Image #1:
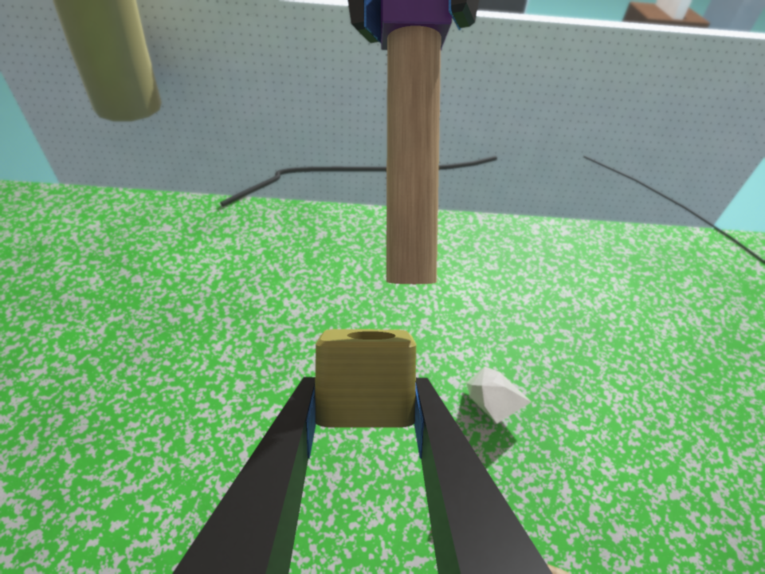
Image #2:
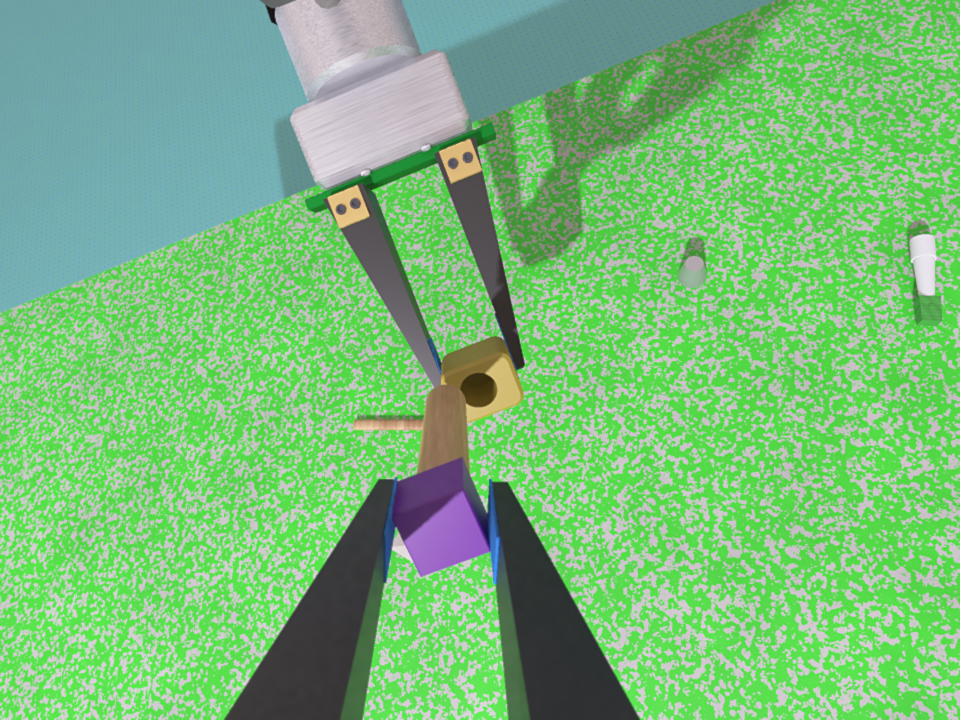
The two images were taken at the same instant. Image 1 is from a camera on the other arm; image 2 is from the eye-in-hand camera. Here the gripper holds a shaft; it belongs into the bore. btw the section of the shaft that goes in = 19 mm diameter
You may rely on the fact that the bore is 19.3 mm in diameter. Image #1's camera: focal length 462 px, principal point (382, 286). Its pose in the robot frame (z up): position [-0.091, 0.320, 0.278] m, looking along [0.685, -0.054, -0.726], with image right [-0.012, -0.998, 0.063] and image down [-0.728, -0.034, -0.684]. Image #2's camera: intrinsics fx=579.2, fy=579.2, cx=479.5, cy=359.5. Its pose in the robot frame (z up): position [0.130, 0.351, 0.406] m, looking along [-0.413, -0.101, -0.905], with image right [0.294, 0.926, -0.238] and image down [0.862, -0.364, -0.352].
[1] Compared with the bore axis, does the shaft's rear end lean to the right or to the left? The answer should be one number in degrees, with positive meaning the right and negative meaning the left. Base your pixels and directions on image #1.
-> -0.4
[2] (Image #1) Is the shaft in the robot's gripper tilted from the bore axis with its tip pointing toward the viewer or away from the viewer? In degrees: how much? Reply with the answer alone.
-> away, 1.8 deg
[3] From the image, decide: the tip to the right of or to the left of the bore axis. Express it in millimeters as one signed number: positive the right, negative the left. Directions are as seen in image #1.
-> +15
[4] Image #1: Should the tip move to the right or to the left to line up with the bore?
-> left
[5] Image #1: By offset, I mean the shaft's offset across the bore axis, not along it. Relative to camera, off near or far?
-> Near
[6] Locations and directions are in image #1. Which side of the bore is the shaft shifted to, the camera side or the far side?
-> The camera side, 7 mm.
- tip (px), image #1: (411, 281)
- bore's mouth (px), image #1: (371, 335)
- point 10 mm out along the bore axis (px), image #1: (371, 310)
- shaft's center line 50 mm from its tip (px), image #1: (412, 145)
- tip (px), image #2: (445, 403)
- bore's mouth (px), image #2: (478, 390)
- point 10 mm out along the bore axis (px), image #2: (479, 397)
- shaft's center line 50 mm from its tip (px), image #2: (444, 449)
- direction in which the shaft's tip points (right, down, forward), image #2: [-0.04, -0.29, 0.96]
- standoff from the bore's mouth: 22 mm
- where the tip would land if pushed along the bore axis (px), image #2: (446, 386)
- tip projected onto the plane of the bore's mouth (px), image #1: (410, 339)
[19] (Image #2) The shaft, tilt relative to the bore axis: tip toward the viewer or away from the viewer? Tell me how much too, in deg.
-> away, 1.8 deg
